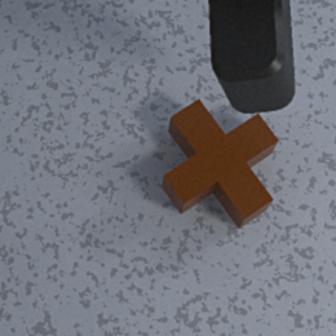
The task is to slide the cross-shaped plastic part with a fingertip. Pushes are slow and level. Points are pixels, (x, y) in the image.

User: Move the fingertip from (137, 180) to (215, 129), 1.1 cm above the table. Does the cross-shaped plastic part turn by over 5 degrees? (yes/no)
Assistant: yes
